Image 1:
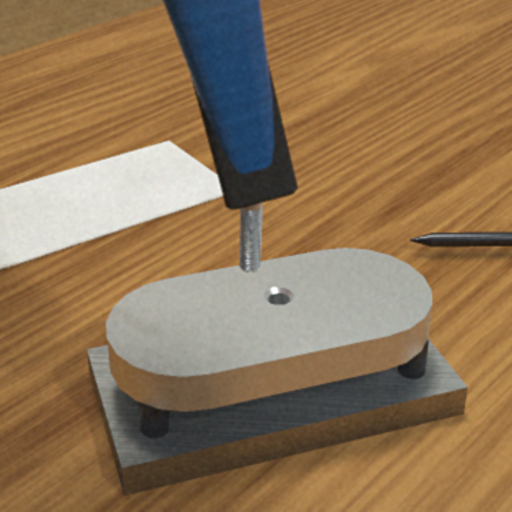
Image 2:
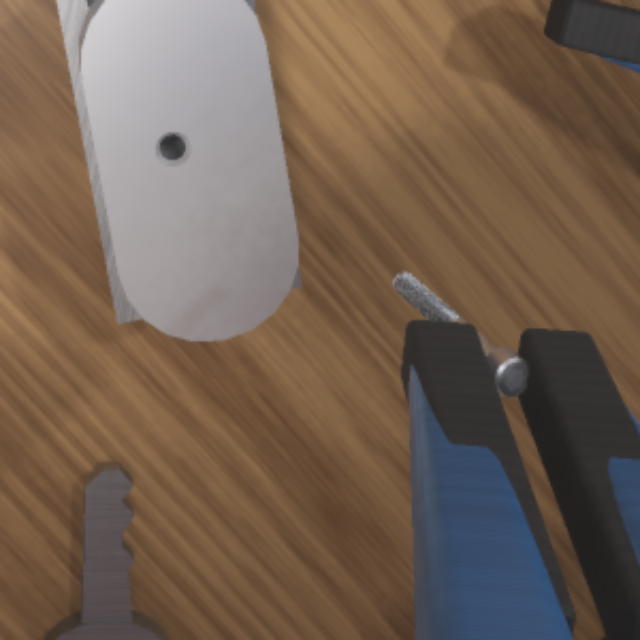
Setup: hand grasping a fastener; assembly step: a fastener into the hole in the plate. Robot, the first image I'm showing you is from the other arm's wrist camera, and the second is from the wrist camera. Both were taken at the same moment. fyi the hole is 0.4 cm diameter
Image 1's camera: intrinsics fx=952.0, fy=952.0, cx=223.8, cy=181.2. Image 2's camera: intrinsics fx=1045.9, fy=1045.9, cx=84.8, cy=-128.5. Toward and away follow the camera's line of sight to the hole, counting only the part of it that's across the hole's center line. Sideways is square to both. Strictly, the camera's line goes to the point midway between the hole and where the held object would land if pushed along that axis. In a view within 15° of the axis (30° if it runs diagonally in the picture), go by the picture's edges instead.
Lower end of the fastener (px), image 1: (249, 265)
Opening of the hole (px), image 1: (278, 296)
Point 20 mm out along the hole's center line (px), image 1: (280, 198)
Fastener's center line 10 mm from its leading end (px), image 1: (251, 212)
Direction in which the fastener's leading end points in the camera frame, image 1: [0.00, 0.76, 0.65]
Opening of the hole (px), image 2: (173, 149)
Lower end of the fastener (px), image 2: (403, 282)
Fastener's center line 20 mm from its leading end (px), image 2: (502, 368)
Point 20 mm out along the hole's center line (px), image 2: (193, 203)
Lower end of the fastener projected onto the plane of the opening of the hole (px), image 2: (346, 203)
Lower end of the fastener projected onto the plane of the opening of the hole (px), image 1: (249, 401)
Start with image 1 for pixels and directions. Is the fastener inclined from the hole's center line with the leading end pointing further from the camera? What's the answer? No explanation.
Yes
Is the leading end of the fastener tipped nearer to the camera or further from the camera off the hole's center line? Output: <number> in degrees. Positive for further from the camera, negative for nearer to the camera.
12
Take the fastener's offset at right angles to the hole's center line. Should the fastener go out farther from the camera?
Yes
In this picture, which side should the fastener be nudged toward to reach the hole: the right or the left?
It should be nudged toward the right.
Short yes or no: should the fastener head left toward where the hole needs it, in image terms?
No
